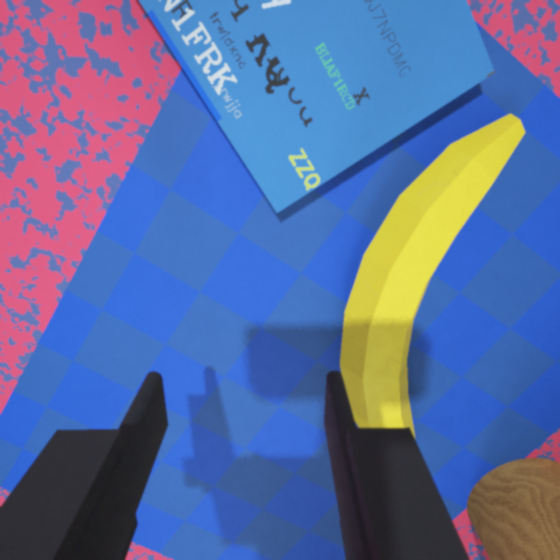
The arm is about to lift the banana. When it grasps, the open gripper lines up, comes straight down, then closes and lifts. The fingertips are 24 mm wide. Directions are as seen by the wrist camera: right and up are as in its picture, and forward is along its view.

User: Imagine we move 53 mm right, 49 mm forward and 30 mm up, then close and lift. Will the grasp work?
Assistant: Yes

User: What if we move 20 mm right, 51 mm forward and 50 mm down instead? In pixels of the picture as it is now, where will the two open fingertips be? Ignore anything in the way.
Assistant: (240, 473) and (354, 472)
